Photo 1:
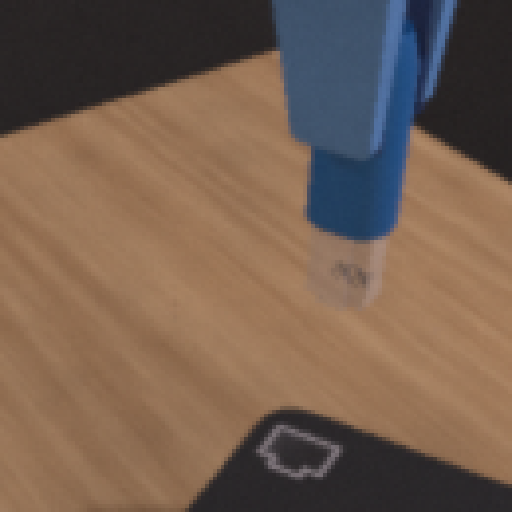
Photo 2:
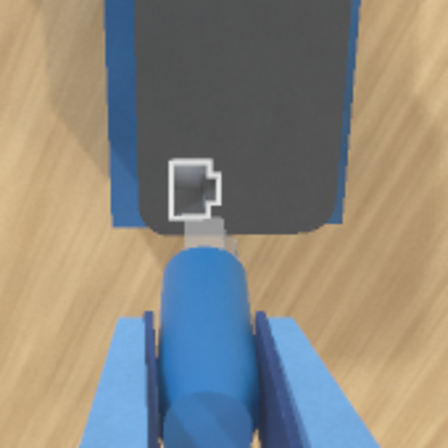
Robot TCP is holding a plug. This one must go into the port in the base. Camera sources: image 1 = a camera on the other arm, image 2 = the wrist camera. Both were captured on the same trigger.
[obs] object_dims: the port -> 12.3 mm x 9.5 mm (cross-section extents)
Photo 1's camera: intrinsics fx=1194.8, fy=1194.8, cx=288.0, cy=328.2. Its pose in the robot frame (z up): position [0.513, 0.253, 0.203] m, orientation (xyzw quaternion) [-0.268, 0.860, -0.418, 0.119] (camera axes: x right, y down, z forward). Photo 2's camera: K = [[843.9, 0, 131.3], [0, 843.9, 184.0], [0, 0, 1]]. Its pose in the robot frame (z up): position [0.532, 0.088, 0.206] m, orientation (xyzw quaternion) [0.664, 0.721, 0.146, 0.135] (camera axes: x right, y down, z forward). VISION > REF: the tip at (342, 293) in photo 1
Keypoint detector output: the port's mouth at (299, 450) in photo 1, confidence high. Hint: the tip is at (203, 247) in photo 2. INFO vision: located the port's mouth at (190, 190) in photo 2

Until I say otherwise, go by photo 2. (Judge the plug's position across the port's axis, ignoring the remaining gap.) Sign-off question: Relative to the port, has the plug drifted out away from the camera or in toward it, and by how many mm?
In toward the camera, 7.3 mm

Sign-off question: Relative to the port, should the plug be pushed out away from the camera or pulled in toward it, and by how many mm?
Out away from the camera, 7.3 mm

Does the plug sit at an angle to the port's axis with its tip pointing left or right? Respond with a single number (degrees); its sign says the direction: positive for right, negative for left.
+4

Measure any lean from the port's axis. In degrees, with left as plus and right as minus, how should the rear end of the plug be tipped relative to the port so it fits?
-4°

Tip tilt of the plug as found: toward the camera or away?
As found, the tip is tilted 2° away from the camera.

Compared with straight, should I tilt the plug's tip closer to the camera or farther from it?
Closer to the camera.
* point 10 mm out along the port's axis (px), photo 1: (300, 413)
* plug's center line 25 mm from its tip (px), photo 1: (356, 168)
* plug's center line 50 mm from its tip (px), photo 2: (207, 434)
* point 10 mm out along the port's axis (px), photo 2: (193, 208)
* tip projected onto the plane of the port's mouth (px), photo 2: (188, 159)
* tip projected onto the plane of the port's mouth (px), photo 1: (332, 461)

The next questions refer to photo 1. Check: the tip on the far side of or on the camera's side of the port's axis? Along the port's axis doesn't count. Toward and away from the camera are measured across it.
camera's side
